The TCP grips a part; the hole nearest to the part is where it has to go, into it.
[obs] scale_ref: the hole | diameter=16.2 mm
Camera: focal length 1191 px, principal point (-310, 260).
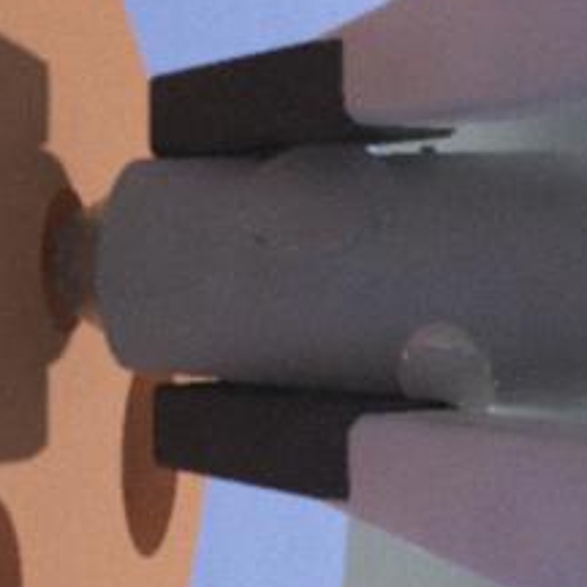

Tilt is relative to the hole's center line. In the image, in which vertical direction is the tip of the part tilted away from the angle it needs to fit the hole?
Up

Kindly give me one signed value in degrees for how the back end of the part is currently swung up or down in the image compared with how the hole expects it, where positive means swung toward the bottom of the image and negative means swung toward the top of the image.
+2.0°

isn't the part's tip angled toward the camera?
no

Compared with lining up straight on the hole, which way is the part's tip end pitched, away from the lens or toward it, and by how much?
Away from the lens, 4.0°

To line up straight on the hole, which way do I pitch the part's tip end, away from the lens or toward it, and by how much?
Toward the lens, 4.0°
